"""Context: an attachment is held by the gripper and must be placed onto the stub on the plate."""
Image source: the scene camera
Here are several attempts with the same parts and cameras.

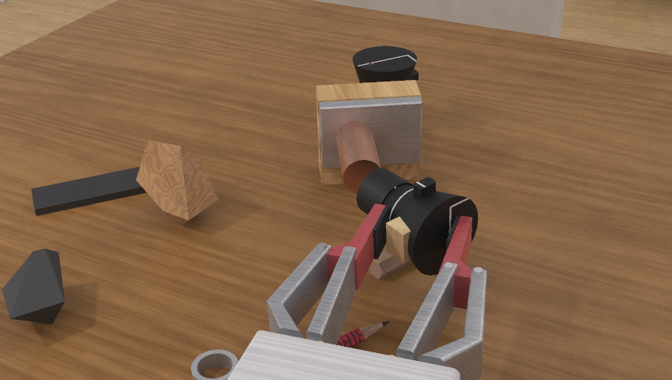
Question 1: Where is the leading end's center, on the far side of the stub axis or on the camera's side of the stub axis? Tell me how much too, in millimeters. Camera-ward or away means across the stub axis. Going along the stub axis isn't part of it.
3 mm to the camera's side

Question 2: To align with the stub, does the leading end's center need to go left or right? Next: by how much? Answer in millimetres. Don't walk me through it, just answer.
6 mm left

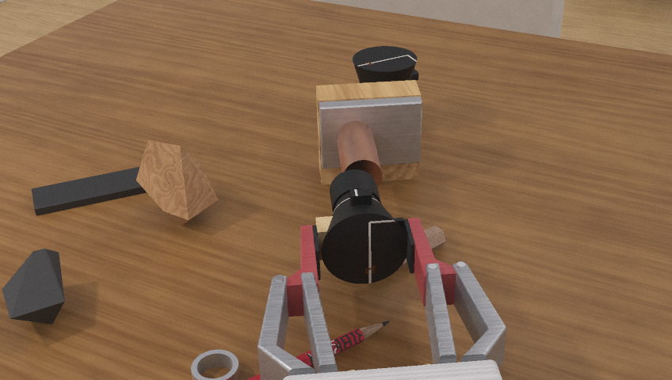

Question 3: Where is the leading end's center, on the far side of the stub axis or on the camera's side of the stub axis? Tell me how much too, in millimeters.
1 mm to the far side

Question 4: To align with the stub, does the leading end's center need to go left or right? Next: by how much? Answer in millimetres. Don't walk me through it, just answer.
7 mm right

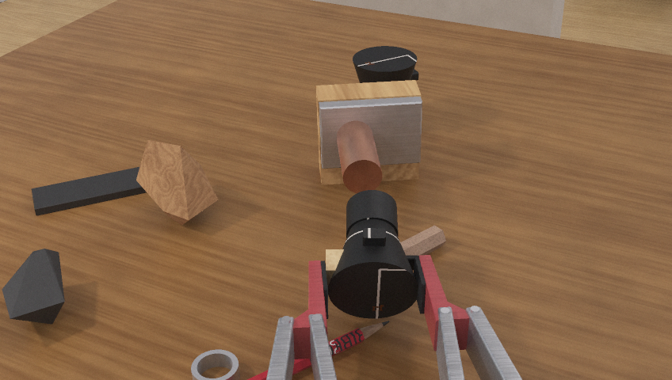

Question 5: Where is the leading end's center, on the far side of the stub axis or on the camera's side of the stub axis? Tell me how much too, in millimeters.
4 mm to the camera's side

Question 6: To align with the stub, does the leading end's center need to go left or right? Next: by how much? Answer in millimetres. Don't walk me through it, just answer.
2 mm left

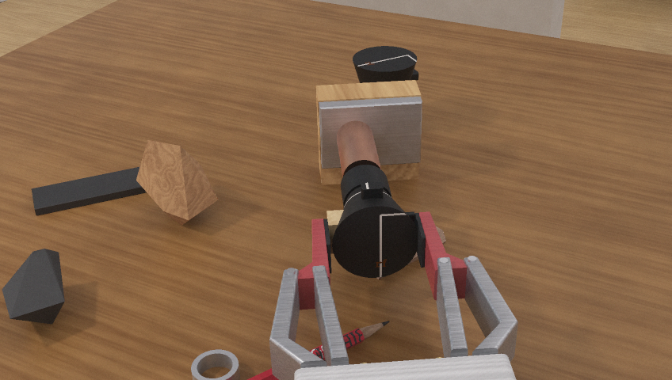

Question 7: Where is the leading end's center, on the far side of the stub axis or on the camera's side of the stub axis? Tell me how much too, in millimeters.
0 mm

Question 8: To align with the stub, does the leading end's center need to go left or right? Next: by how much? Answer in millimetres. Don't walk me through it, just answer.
0 mm

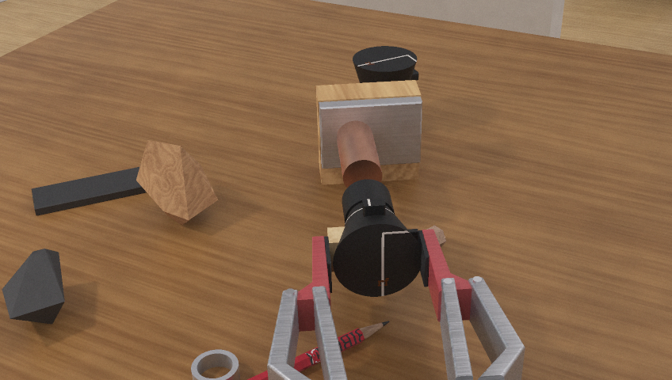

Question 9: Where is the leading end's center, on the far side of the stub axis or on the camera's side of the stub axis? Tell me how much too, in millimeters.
0 mm

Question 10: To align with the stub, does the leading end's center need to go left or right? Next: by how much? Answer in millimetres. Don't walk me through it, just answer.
1 mm right

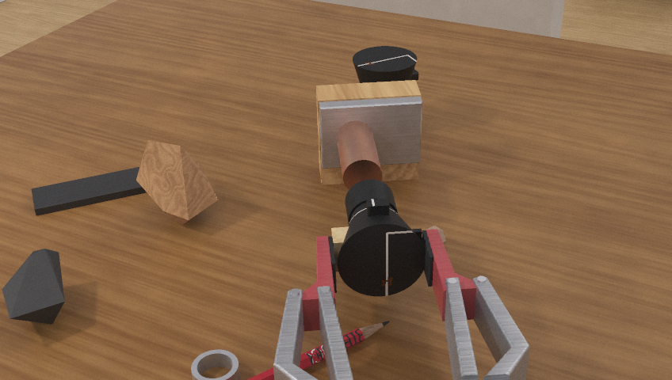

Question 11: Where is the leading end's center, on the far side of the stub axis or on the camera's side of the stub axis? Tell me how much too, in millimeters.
2 mm to the far side

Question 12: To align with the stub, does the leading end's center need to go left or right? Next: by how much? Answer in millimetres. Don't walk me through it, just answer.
1 mm left

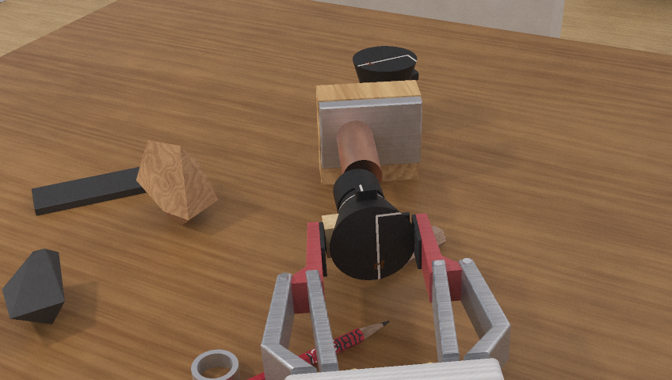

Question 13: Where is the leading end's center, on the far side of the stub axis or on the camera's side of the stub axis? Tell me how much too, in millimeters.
2 mm to the far side

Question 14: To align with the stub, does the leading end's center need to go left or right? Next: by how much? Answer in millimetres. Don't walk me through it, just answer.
5 mm right

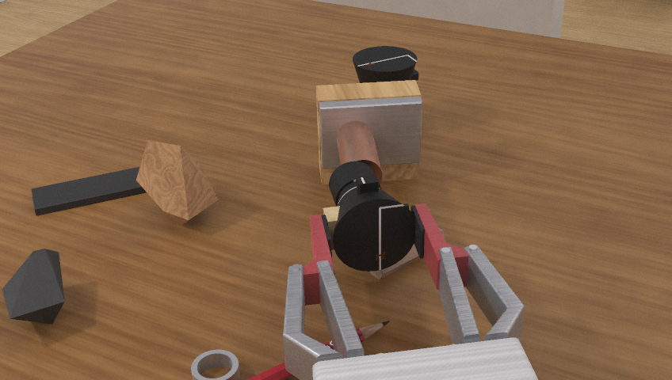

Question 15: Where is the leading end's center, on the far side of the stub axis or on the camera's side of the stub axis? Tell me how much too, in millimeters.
0 mm

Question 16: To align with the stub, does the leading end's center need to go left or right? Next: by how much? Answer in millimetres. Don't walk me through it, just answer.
7 mm right
